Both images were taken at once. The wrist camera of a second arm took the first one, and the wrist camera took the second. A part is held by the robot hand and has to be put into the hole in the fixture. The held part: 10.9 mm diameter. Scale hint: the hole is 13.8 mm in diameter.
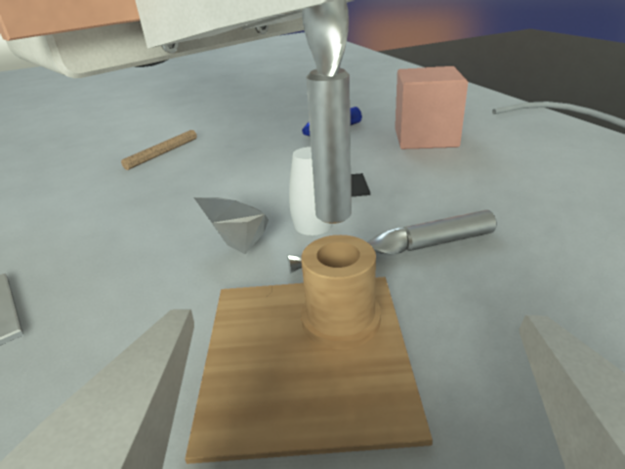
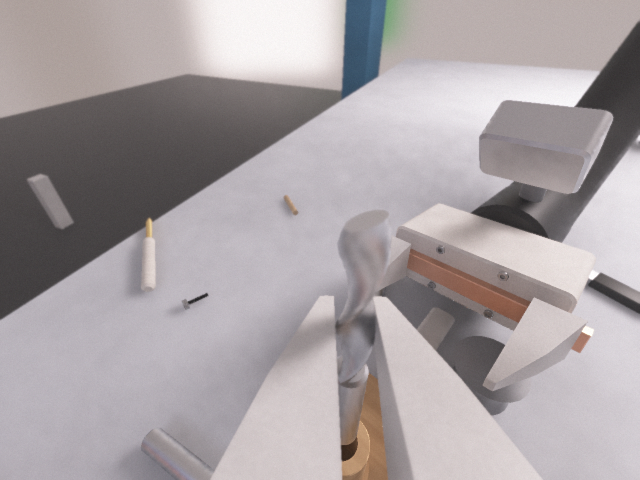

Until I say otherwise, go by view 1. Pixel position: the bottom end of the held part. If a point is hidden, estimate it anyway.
(333, 216)

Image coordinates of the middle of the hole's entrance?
(338, 254)

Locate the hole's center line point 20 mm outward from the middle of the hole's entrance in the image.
(336, 199)

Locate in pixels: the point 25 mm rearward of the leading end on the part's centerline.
(330, 136)

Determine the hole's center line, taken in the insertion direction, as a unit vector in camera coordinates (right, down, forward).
[0.07, 0.84, 0.54]

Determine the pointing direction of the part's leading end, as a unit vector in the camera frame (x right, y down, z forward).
[0.06, 0.84, 0.54]

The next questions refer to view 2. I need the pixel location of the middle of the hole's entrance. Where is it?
(340, 441)

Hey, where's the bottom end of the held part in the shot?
(342, 429)

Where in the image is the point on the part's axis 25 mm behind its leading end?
(346, 396)

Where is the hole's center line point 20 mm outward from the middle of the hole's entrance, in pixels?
(343, 419)

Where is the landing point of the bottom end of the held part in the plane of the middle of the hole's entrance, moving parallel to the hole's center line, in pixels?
(341, 444)

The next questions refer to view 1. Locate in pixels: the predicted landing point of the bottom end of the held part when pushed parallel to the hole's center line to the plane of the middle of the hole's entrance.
(335, 253)

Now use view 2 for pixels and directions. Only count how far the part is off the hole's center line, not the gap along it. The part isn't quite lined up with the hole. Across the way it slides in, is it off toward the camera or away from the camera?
toward

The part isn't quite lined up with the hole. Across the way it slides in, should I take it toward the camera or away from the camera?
away

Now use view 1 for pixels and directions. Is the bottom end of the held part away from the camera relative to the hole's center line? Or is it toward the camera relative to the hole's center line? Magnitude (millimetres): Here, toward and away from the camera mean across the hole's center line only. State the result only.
away, 1 mm
